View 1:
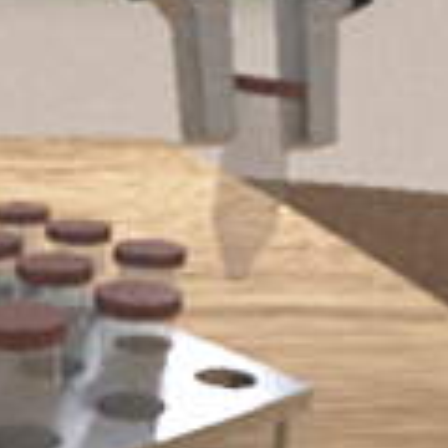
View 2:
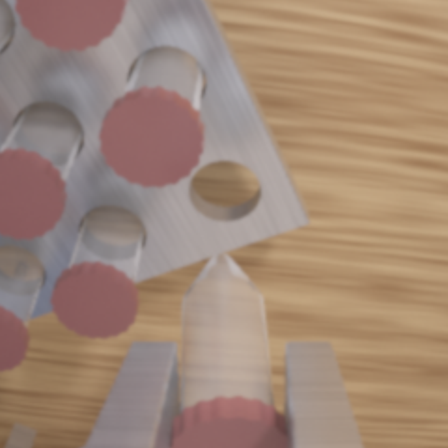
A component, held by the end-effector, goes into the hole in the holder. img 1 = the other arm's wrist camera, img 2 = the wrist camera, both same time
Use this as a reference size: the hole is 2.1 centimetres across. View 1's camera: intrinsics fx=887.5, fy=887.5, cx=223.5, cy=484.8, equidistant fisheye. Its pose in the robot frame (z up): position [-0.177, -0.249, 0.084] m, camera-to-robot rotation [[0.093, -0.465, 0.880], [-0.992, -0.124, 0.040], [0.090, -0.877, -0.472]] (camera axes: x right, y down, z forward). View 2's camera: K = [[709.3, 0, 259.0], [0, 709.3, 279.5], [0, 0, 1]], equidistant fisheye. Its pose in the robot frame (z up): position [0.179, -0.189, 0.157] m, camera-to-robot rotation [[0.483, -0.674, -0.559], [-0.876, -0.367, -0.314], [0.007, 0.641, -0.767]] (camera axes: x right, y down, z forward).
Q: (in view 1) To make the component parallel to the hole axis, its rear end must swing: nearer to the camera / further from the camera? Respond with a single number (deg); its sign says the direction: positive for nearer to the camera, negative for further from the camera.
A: 1.4
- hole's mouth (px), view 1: (224,378)
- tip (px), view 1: (234,278)
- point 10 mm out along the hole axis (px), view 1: (227,347)
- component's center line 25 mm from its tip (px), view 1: (248,196)
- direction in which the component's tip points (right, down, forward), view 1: [-0.15, 0.88, 0.45]
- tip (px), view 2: (220,260)
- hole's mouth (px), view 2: (224,191)
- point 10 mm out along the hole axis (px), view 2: (223,211)
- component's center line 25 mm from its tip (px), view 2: (223,329)
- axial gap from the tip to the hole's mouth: 32 mm
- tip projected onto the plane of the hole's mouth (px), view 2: (224,192)
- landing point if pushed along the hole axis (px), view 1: (224,378)
